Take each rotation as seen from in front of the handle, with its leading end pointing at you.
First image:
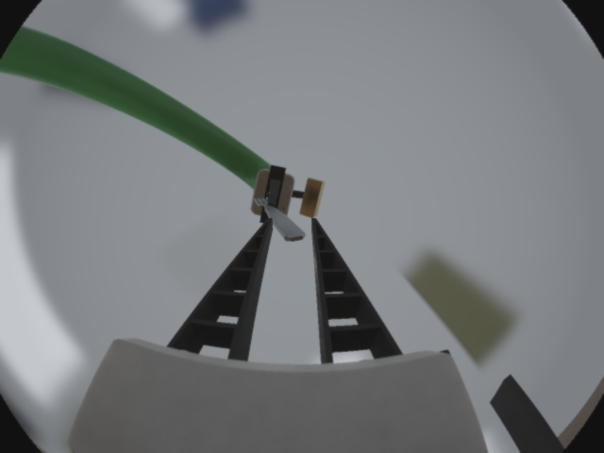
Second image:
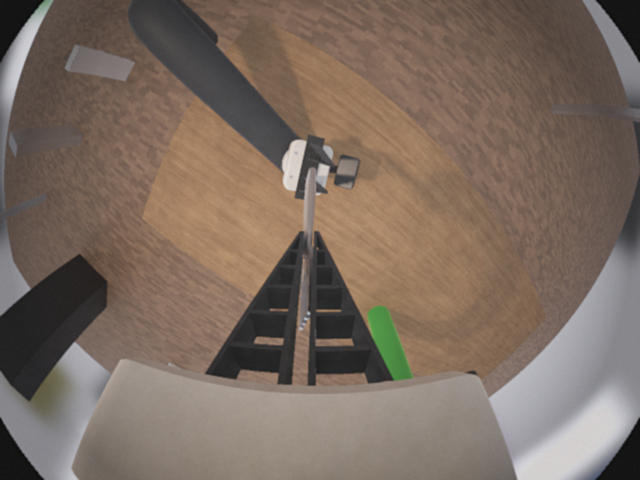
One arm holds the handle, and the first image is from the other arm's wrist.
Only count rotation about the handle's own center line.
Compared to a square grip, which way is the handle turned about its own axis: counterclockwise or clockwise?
counterclockwise
